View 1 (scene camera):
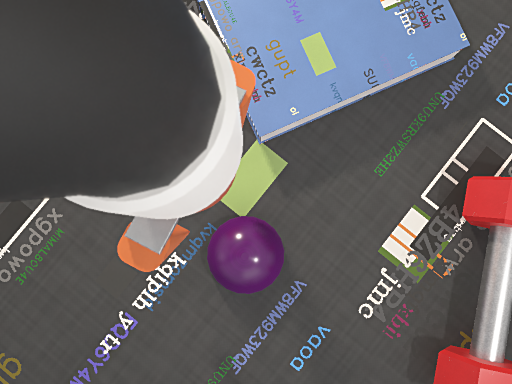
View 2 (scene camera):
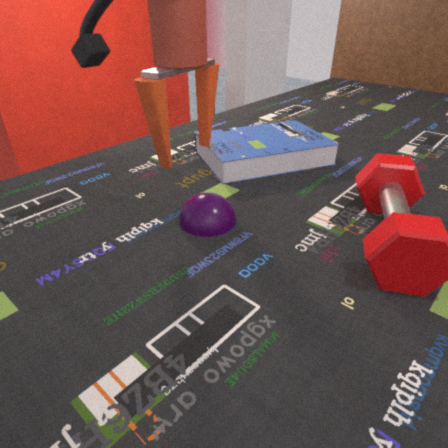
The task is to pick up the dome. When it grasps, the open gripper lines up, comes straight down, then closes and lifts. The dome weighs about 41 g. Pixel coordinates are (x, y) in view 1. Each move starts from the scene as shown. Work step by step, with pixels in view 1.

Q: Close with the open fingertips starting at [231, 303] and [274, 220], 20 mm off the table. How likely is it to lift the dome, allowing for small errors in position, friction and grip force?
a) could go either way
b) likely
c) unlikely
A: Way in: clear.
The fingers overlap it by 12 mm from their tips.
They meet a corner or a slope.
That's too steep for friction to hold.
Answer: c

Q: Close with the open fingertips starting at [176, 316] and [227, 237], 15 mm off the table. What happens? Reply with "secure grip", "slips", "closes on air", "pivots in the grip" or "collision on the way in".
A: Way in: a finger hits the dome at [233, 240].
Answer: collision on the way in
